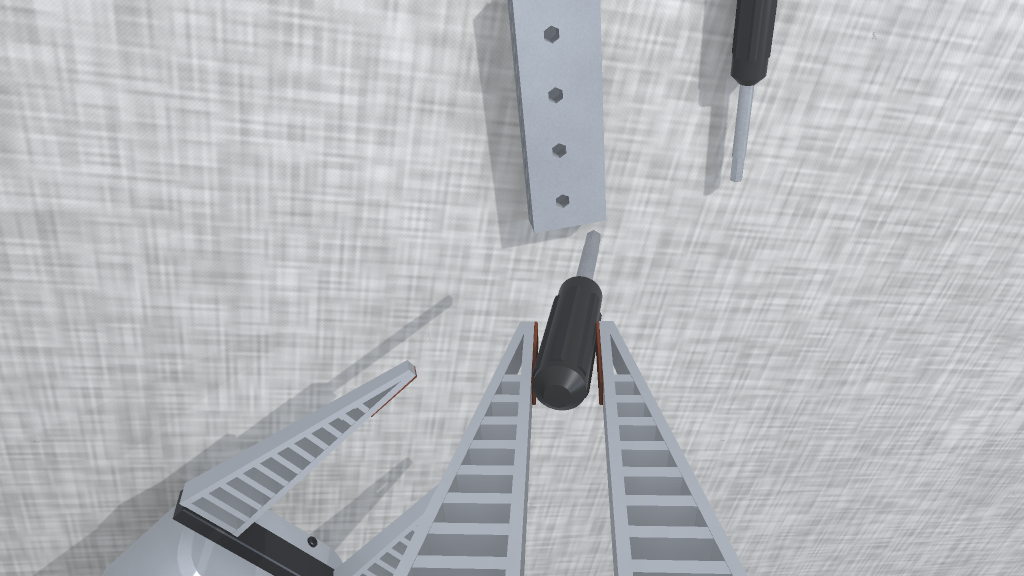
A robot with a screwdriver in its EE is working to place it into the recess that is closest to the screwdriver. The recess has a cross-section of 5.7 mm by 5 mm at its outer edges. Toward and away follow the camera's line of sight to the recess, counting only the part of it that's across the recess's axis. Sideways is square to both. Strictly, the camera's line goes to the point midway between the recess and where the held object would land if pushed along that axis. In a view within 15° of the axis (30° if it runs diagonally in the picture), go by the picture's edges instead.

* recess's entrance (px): (562, 201)
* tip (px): (593, 236)
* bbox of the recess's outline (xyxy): [555, 194, 569, 207]
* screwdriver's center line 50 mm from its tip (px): (576, 311)
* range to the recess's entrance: 26.6 cm
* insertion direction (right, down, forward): [-0.18, -0.55, 0.82]
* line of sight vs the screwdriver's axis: 24 degrees
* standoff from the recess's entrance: 33.3 mm
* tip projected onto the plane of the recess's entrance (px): (569, 192)
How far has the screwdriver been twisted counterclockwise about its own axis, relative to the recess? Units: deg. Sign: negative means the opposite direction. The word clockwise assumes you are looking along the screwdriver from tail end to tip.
-4
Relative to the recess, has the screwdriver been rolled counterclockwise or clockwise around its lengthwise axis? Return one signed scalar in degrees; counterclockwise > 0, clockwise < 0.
-4
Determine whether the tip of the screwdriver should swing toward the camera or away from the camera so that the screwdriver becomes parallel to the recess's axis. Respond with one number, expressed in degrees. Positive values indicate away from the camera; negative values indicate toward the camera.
-15
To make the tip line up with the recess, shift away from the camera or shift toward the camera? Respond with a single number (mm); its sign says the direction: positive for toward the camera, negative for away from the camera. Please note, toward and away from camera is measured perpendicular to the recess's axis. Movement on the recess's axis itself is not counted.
-2.1
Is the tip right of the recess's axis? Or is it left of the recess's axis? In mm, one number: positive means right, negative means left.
3.7
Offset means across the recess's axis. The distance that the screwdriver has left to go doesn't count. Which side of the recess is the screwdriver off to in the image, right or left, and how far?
Right, 3.7 mm
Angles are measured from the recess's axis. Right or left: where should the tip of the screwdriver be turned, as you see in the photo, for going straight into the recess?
left
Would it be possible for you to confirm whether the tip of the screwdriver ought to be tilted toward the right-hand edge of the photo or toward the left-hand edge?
It ought to be tilted toward the left-hand edge.
